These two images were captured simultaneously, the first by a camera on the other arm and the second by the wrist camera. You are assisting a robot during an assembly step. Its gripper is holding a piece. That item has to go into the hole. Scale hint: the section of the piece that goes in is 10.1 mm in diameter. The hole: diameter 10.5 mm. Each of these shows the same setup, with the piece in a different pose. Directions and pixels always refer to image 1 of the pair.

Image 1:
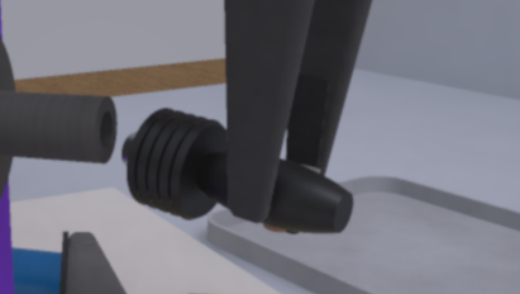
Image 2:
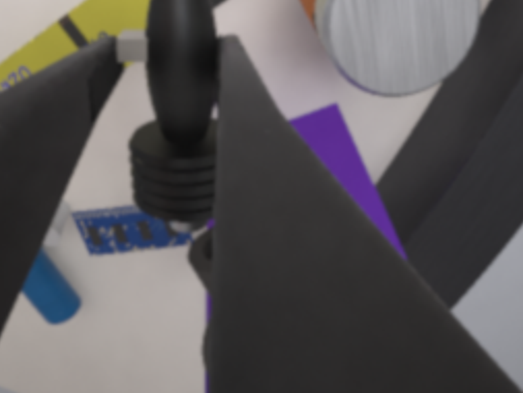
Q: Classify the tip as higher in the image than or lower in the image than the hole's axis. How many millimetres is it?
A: Lower, 4.8 mm

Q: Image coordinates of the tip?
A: (132, 149)

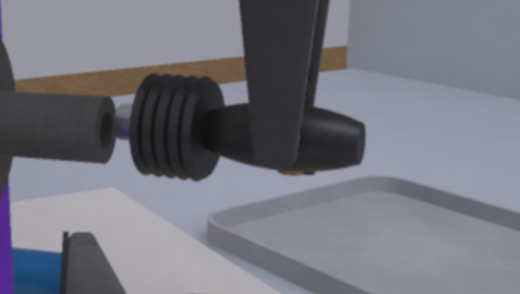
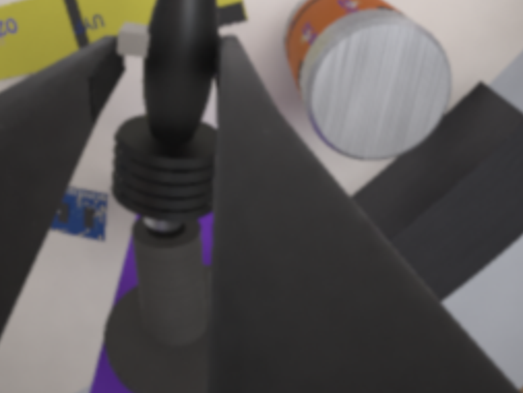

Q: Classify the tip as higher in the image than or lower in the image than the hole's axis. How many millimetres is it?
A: Higher, 2.6 mm

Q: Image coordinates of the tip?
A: (121, 121)

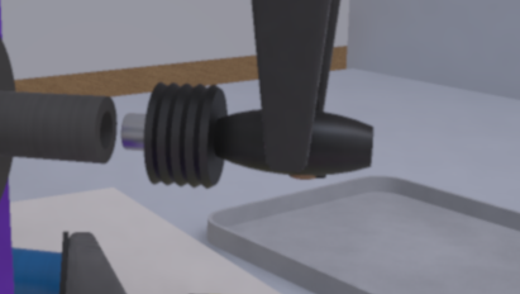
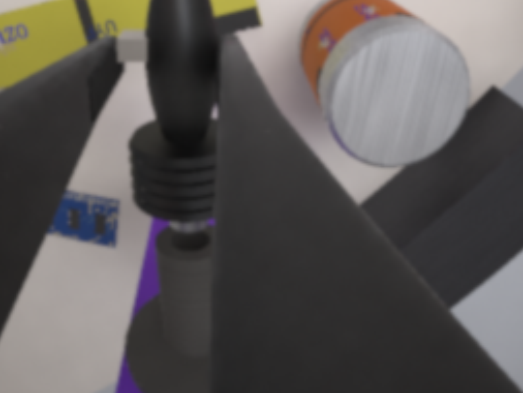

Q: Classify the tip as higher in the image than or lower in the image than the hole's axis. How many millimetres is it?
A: 0.0 mm

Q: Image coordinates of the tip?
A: (126, 131)

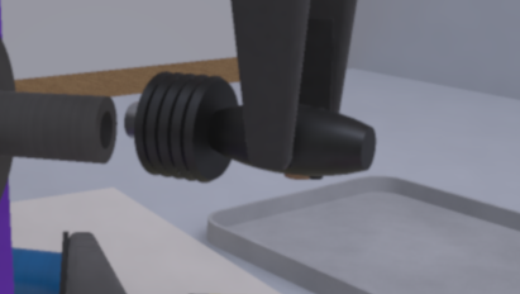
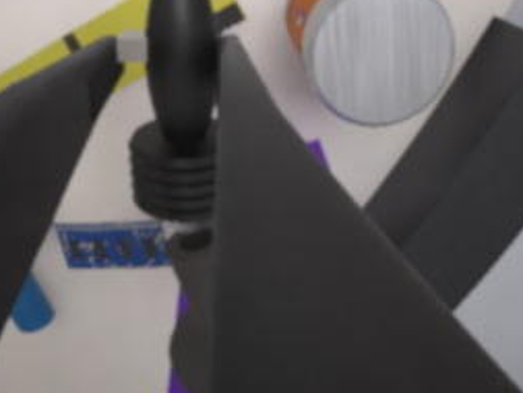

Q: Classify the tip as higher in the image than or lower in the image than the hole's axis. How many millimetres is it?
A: Higher, 3.1 mm

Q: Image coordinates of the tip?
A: (133, 120)

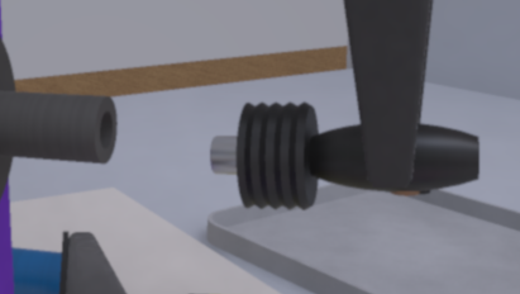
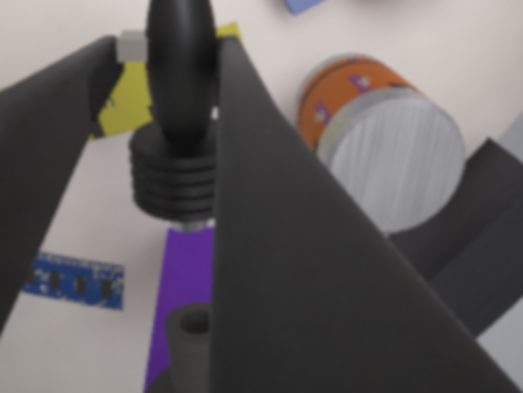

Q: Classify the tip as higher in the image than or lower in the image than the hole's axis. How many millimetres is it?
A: Lower, 4.7 mm

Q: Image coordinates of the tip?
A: (214, 155)
